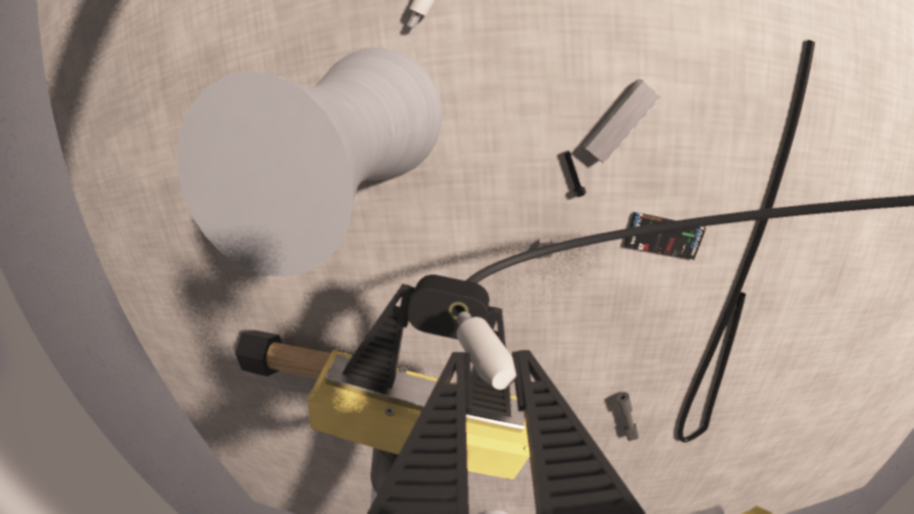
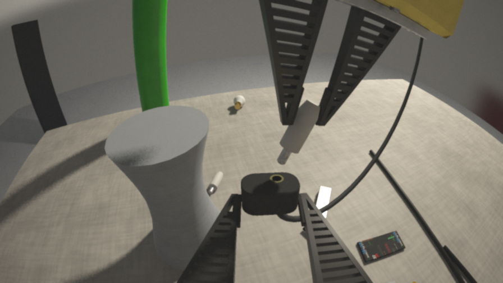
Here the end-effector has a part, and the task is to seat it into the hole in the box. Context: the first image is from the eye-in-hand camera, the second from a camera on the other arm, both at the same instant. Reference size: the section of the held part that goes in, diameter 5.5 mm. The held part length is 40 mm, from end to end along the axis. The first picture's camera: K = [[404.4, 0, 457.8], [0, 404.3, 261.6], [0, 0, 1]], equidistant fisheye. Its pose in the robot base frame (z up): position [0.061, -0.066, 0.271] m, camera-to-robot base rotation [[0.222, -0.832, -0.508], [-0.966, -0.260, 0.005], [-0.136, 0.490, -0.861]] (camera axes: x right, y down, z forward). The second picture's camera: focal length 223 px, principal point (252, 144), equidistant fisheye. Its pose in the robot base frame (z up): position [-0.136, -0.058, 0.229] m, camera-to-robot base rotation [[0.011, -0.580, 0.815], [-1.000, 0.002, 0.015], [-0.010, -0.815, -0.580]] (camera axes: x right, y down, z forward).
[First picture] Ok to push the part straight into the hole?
Not yet. Tilt the part's back end 24.9° left, pivoting on its leading end. Shift the part 2 mm left and 3 mm away from the camera. Then push it straight in.
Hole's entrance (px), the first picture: (458, 310)
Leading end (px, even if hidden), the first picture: (462, 316)
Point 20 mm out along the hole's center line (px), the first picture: (453, 335)
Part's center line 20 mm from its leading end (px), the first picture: (481, 345)
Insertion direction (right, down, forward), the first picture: [0.10, -0.35, 0.93]
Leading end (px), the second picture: (280, 162)
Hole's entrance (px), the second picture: (276, 178)
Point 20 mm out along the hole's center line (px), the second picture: (278, 148)
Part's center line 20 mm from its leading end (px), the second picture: (296, 133)
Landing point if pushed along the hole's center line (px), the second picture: (279, 175)
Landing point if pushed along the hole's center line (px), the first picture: (464, 306)
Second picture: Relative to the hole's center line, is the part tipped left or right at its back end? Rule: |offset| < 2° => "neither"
Right
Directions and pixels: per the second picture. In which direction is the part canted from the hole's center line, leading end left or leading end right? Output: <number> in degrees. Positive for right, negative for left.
-24.3
